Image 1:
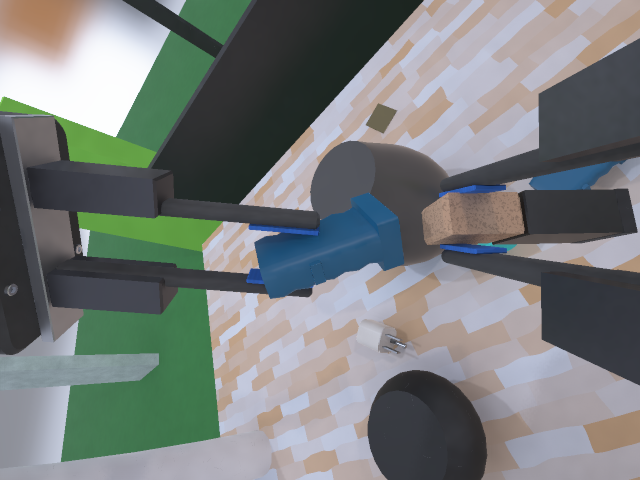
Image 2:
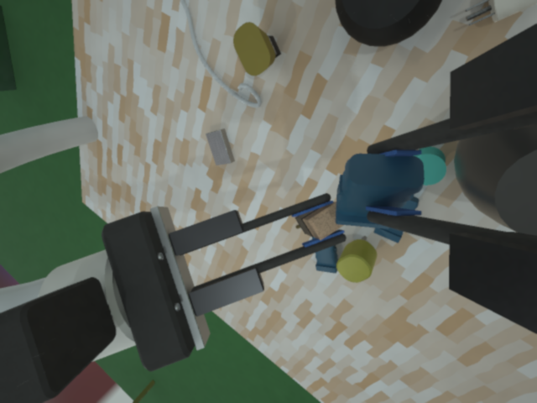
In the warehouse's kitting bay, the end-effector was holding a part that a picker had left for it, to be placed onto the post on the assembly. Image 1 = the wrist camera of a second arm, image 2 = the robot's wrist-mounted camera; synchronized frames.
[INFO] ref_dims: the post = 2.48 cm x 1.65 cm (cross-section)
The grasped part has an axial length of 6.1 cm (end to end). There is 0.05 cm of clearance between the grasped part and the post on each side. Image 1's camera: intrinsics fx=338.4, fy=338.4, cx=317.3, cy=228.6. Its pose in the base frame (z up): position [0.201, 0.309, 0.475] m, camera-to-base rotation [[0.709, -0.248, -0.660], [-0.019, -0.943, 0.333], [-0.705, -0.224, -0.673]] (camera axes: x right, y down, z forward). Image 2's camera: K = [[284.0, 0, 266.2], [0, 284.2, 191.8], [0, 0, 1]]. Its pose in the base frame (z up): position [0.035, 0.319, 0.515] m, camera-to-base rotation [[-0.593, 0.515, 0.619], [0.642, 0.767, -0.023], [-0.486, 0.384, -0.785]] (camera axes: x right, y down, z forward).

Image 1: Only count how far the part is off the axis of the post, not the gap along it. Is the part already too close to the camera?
No
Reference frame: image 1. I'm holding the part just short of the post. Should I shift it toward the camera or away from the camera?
I should shift it toward the camera.
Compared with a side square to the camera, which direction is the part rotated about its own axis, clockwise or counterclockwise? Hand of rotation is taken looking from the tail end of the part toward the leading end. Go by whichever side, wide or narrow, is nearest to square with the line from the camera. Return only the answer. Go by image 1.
Clockwise
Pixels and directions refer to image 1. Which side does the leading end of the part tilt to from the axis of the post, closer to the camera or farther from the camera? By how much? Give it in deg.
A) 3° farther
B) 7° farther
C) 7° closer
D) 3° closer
A
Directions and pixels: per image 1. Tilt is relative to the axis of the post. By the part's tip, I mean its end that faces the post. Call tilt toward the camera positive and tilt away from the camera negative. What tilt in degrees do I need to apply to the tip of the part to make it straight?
+3°
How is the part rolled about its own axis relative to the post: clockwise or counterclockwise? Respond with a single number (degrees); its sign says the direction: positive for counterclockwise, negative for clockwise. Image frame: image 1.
-38
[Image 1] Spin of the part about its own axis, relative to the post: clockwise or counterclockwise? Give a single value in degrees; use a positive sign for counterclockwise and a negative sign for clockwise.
-38
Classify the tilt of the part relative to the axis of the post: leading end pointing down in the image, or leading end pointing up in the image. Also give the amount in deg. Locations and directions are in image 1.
Up, 17°
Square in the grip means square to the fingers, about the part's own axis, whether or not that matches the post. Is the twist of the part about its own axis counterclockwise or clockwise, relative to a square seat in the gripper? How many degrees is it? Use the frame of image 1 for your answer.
Clockwise, 5°
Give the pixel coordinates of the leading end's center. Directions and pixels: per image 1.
(385, 226)
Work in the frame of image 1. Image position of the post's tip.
(432, 220)
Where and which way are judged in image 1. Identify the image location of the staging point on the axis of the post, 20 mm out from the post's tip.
(385, 221)
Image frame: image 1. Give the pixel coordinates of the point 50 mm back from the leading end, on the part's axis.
(284, 261)
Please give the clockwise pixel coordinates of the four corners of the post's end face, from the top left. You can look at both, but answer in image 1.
(421, 212), (441, 199), (444, 230), (424, 239)
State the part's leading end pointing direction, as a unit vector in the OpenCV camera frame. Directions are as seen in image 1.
[0.94, -0.32, 0.13]
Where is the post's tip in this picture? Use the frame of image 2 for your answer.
(329, 220)
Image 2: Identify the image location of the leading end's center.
(362, 207)
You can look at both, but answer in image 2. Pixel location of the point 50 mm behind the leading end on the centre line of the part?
(380, 179)
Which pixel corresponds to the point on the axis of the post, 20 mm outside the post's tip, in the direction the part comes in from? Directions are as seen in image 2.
(337, 221)
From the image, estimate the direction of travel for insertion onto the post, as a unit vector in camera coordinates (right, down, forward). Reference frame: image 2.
[-0.01, 0.07, 1.00]
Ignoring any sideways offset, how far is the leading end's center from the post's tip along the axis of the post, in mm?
14.3 mm
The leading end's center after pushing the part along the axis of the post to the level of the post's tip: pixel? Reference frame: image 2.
(355, 208)
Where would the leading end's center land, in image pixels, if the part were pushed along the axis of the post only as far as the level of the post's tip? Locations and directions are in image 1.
(415, 225)
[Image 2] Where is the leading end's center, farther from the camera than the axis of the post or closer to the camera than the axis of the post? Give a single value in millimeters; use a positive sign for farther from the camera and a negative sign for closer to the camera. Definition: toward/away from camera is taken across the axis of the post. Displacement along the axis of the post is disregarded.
17.8
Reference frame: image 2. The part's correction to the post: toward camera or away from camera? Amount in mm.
Toward camera, 17.8 mm.
